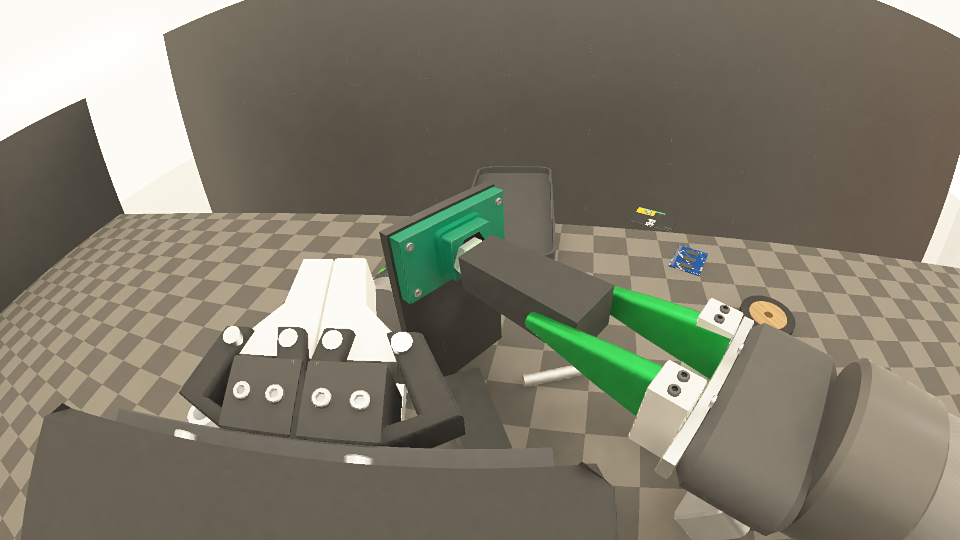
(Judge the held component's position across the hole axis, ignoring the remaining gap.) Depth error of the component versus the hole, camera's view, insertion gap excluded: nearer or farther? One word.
nearer

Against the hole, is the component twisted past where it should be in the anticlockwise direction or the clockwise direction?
anticlockwise

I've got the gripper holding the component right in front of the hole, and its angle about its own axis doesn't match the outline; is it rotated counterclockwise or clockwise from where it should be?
It's rotated 4.1° counterclockwise from where it should be.

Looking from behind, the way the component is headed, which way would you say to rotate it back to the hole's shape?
Clockwise.

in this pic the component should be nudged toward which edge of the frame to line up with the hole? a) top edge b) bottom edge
a

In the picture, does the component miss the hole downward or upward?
It misses downward in the picture.
